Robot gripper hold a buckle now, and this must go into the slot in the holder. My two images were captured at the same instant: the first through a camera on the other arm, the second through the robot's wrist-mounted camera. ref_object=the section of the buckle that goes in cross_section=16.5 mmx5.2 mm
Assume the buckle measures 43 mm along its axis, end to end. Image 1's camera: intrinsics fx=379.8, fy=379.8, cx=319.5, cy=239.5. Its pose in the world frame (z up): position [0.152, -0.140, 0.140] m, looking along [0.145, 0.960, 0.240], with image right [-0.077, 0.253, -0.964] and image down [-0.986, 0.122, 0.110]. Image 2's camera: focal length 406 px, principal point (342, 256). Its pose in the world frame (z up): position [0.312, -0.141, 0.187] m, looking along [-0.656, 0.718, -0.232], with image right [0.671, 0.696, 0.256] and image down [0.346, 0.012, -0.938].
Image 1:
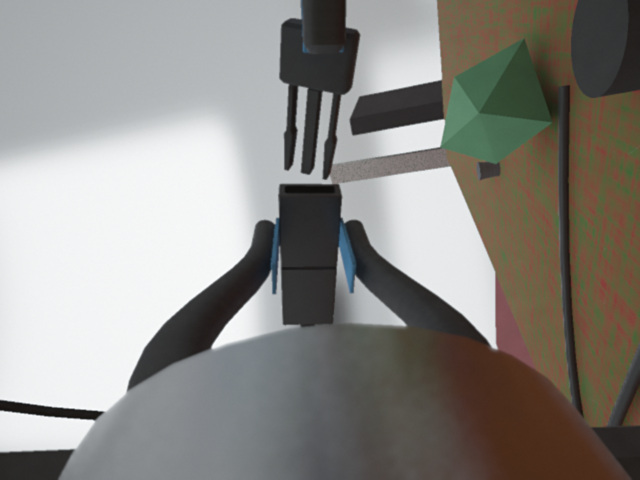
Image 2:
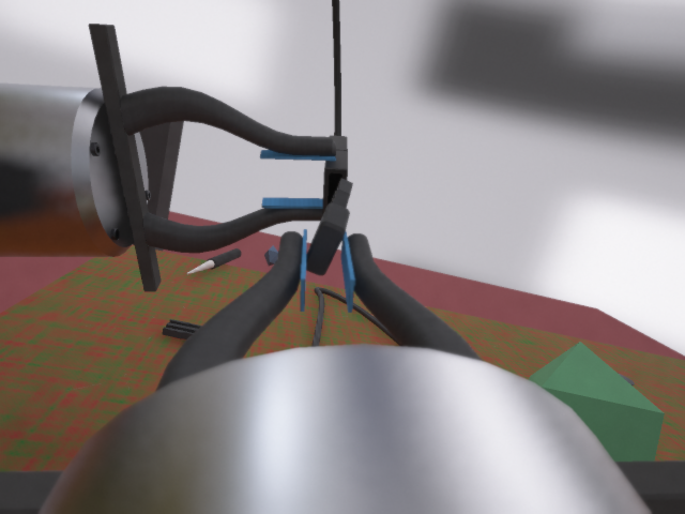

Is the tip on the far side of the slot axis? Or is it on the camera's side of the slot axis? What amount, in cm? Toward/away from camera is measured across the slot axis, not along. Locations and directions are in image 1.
0.23 cm to the far side
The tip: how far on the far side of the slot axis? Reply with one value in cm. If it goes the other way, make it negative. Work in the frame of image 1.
0.23
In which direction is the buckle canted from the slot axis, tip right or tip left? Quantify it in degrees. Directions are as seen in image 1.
4° left
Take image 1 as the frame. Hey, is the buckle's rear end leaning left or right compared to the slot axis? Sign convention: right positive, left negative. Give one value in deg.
4
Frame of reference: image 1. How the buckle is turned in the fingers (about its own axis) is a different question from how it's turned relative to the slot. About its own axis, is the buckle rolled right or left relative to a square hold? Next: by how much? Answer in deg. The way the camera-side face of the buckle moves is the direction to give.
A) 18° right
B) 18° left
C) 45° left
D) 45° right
B
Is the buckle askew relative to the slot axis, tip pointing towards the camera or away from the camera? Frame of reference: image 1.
Away
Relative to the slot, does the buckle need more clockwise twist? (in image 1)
No.
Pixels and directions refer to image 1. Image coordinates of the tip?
(307, 171)
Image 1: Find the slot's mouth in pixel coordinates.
(309, 189)
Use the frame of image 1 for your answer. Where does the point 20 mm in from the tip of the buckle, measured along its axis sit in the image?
(313, 112)
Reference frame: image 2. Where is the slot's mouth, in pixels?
(334, 192)
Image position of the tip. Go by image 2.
(340, 196)
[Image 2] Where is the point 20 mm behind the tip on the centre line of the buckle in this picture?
(333, 218)
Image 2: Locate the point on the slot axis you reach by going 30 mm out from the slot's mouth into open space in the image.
(332, 222)
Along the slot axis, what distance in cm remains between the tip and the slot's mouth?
0.55 cm
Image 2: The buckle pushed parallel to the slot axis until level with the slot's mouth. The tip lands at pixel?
(340, 191)
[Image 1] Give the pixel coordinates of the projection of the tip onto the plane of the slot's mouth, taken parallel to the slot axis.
(307, 186)
